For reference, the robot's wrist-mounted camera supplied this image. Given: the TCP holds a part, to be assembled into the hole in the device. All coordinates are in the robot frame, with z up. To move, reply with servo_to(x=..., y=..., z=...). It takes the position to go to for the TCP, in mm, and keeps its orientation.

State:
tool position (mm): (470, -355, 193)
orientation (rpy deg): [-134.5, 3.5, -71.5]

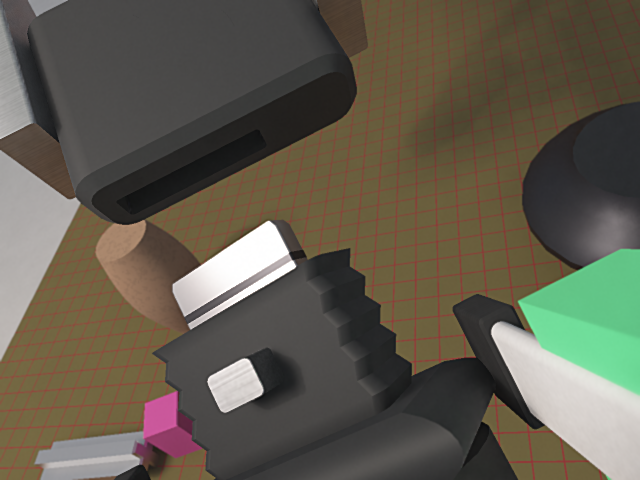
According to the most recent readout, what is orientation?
[-134.5, 3.5, -71.5]

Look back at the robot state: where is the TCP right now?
(470, -355, 193)
